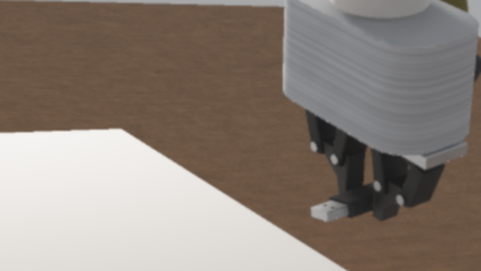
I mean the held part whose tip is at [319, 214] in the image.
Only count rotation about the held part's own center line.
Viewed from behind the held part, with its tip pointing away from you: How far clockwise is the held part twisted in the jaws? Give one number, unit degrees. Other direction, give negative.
14
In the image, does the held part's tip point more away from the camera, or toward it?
toward
